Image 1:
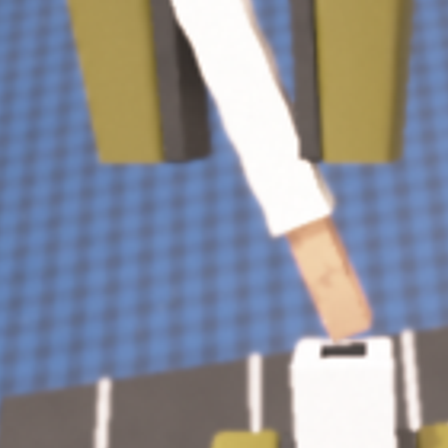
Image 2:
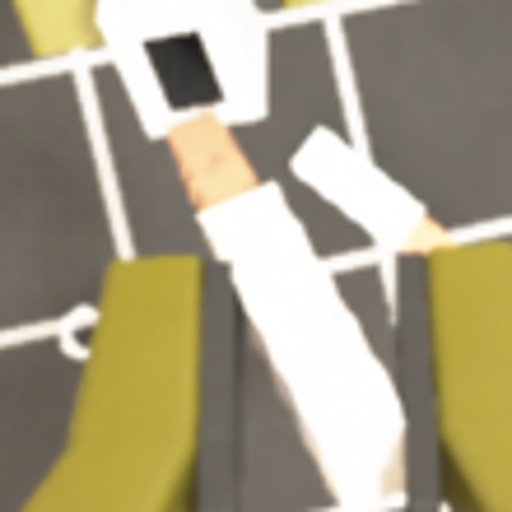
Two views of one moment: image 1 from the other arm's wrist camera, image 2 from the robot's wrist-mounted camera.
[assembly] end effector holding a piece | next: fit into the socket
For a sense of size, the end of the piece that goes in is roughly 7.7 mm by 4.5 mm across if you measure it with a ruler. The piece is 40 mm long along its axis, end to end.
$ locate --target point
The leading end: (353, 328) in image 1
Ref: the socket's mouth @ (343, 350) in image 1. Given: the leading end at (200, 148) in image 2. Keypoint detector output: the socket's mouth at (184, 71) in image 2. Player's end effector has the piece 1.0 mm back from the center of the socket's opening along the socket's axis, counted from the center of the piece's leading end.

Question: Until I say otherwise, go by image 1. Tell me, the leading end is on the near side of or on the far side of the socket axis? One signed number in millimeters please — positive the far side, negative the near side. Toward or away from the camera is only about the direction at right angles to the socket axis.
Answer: +8
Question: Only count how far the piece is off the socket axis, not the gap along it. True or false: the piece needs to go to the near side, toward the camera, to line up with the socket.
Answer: True
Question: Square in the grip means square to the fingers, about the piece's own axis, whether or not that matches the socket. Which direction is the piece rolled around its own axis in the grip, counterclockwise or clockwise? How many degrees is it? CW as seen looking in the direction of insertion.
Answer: 10.1 degrees counterclockwise
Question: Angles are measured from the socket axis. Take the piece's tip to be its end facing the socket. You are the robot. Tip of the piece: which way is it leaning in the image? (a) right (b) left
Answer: a
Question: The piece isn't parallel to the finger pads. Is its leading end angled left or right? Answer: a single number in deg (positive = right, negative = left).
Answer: +19.9
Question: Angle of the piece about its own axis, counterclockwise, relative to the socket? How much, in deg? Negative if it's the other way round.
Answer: -2.0
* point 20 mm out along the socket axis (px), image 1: (334, 160)
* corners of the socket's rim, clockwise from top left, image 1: (320, 344), (368, 342), (367, 357), (317, 359)
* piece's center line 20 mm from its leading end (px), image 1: (280, 160)
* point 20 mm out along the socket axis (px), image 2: (177, 245)
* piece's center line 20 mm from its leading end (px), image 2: (280, 293)
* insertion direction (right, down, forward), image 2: [-0.10, -0.75, 0.65]
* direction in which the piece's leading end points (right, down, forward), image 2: [-0.44, -0.64, 0.64]
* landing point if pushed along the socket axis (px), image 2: (201, 141)
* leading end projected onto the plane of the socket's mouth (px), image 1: (353, 337)
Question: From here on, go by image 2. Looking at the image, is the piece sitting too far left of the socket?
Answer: No
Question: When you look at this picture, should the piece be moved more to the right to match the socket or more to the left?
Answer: left
